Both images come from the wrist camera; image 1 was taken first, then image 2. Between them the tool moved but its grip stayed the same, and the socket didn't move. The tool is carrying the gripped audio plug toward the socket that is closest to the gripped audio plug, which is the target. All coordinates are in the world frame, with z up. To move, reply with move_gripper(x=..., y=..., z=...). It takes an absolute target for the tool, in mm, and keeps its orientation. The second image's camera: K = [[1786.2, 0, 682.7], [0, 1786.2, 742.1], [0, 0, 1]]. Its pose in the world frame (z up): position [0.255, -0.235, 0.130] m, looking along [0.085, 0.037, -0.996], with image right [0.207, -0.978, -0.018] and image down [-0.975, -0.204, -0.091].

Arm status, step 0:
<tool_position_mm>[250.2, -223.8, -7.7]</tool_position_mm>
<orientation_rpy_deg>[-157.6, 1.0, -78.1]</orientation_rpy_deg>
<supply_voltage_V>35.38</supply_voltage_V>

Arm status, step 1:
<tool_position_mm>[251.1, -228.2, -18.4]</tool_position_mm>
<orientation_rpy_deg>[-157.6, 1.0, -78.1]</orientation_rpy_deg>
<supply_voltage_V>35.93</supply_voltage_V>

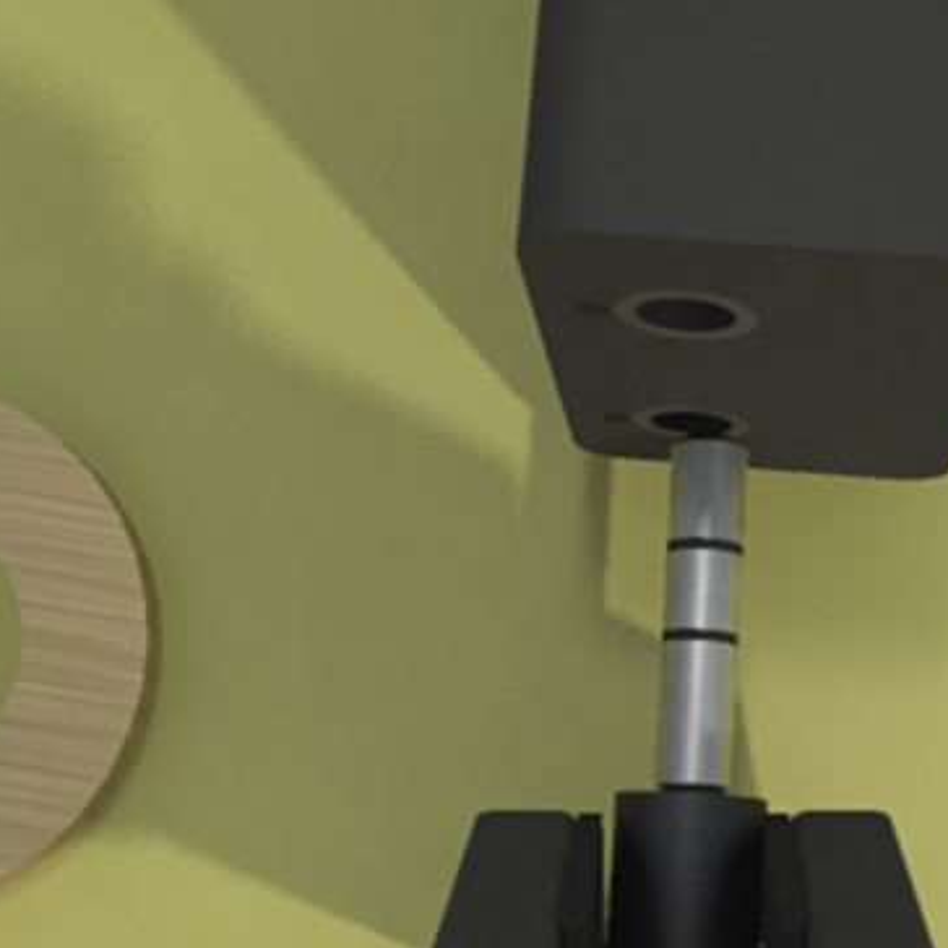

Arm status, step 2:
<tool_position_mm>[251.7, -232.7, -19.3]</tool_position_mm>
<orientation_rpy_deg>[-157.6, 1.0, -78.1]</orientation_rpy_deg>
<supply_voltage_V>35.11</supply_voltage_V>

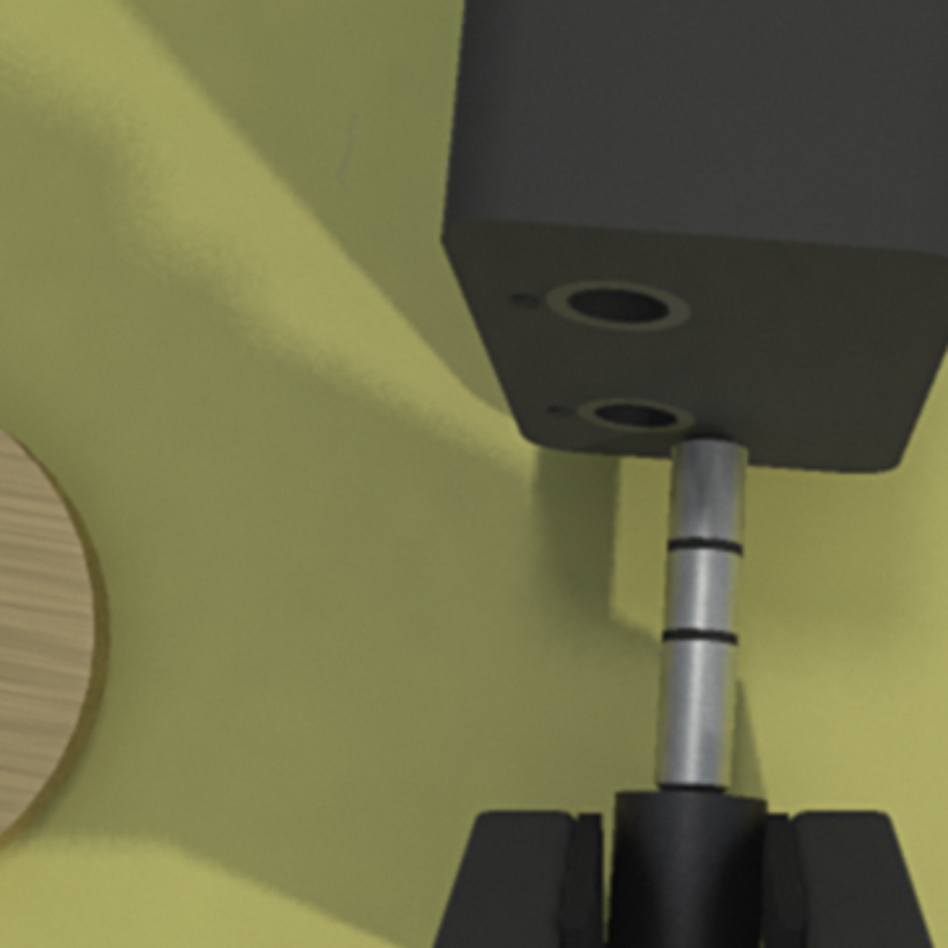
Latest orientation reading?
[-157.6, 1.0, -78.1]
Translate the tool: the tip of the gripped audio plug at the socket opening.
move_gripper(x=252.0, y=-226.3, z=-18.0)
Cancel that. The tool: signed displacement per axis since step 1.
[0.6, -4.5, -0.9]
